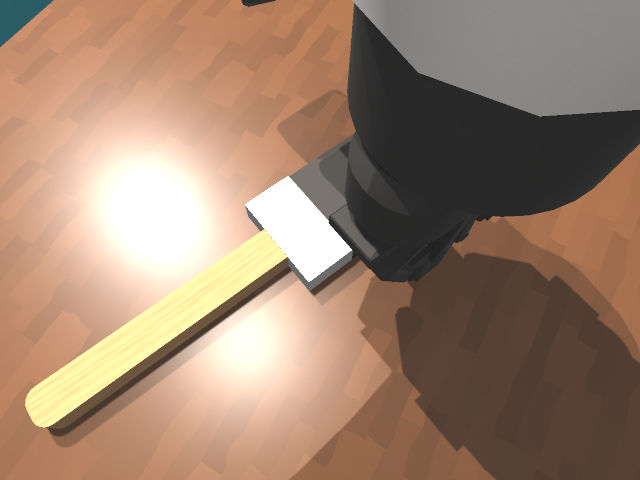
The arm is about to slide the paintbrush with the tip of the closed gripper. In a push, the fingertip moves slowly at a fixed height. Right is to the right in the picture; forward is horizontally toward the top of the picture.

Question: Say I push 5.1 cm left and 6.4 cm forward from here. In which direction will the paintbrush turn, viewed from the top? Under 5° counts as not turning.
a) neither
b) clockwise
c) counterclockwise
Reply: c
